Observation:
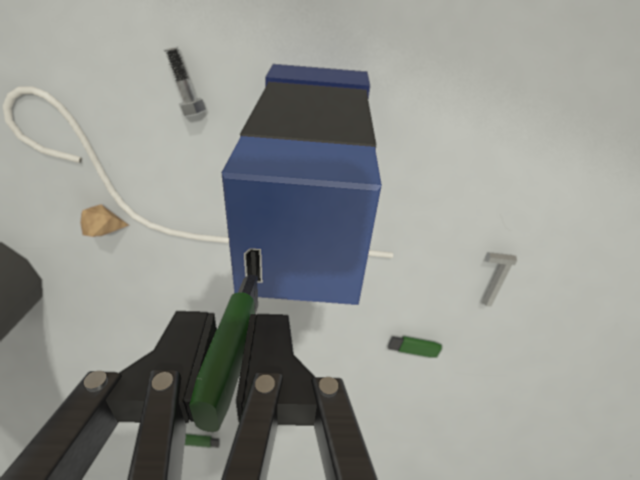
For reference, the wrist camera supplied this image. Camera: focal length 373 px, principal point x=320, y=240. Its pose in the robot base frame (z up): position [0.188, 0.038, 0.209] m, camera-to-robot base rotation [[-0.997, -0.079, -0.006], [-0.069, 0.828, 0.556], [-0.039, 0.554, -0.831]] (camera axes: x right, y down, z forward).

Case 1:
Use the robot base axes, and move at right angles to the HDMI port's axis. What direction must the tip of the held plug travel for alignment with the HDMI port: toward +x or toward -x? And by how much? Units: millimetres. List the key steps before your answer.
Move to the right ≈ -1.4 mm, along [-0.97, 0.23, -0.02]
Move further from the camera ≈ -2.7 mm, along [0.23, 0.97, -0.07]
x: -1.4 × -0.97 + -2.7 × 0.23 = 0.7 mm
Answer: +x, 0.7 mm
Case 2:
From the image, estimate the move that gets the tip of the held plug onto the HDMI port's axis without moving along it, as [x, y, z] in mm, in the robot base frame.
[0.8, -3.0, 0.2]
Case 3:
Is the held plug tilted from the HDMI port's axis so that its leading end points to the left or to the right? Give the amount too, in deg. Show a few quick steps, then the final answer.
Leading end at x=251, y=289
30 mm back along its center line: x=221, y=370
If it were straight, that would be at x=229, y=371
The difference has a component of 7.7 px to the left
At about 3.85 px/mm, that's 7.7 / 3.85 = 2.0 mm
Its tail end leans asin(2.0 / 30) = 4° that way, so its leading end points to the right
Answer: Right, 4°
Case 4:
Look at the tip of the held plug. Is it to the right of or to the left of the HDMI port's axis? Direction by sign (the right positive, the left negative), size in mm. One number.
1.4
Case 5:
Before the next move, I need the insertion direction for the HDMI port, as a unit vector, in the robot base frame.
[0.00, -0.07, -1.00]
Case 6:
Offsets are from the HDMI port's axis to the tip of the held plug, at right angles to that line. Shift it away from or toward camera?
Toward
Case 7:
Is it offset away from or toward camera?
Away
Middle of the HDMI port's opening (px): x=253, y=265
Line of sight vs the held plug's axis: 48°
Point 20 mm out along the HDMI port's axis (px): x=240, y=310
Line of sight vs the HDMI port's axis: 43°
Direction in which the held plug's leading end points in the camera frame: [0.11, -0.61, 0.79]
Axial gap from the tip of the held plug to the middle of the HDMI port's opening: 8.3 mm
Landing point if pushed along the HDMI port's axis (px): x=255, y=272
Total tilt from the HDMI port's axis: 4°
